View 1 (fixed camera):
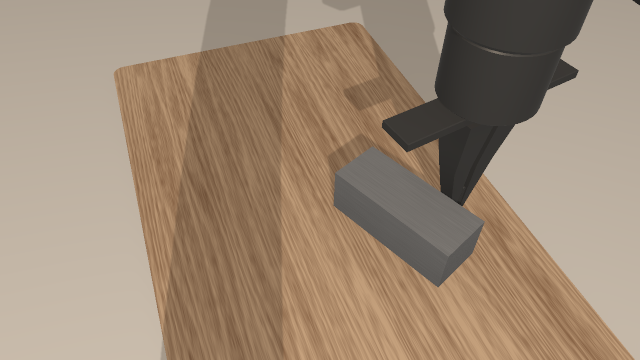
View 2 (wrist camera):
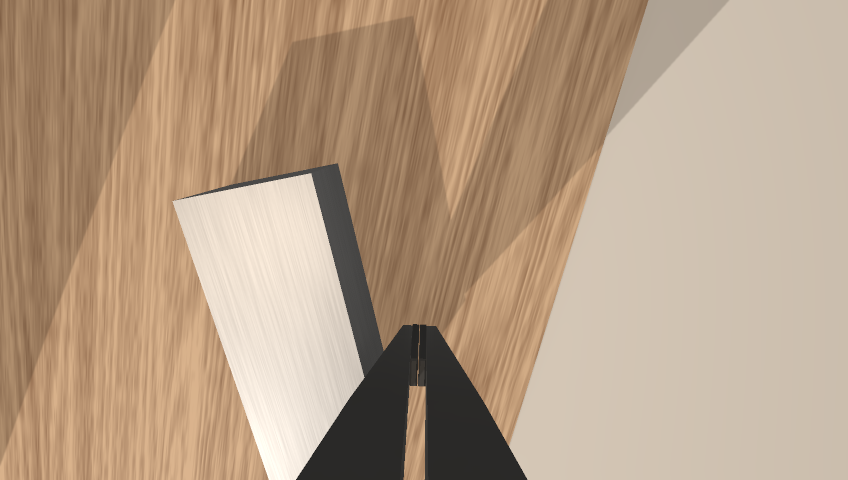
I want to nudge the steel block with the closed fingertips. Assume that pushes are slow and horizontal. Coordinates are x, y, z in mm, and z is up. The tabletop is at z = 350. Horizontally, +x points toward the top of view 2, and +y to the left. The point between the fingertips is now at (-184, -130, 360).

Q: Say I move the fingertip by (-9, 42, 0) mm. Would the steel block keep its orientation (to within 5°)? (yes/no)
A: no
